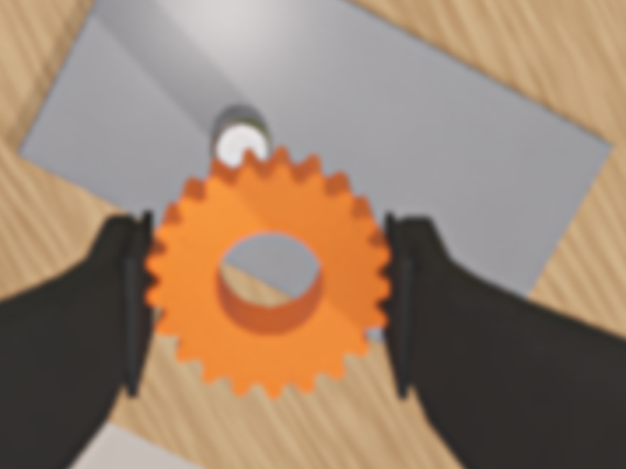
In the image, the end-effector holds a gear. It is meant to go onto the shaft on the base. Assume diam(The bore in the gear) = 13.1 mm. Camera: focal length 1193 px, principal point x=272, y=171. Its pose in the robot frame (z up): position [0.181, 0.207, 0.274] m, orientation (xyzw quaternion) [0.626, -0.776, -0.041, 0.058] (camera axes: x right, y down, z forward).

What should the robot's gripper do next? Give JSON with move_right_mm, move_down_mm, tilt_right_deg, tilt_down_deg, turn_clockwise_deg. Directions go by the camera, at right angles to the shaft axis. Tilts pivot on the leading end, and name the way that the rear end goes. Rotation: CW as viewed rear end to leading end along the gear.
{"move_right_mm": -2.8, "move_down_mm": -7.5, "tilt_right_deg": 2, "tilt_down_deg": -5, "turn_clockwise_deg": 0}
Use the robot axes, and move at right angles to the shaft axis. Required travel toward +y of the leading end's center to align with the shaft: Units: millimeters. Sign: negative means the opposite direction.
1.2
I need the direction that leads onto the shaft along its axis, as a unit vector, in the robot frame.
[0.00, 0.00, -1.00]
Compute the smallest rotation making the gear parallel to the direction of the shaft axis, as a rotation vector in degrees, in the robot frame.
[3, 5, 0]
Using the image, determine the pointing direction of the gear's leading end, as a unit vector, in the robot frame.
[0.08, -0.05, -0.99]
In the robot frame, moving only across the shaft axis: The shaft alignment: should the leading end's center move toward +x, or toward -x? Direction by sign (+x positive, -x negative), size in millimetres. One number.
7.9
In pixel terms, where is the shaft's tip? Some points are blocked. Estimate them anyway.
x=241, y=149
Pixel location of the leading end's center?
x=269, y=257
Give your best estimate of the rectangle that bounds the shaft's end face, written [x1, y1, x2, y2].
[218, 126, 264, 172]
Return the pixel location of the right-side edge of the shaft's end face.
x=265, y=149
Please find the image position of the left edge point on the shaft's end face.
x=218, y=149
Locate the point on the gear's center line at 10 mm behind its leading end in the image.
x=269, y=282
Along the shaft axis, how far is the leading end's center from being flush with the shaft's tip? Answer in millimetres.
Hard to tell when looking along the axis: probably 38 to 60 mm. A side view would help.
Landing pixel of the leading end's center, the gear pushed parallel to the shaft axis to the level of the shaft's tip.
x=258, y=192
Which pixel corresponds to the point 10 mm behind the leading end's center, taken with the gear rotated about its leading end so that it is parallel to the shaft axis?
x=272, y=274
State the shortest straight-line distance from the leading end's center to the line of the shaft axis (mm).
8.0
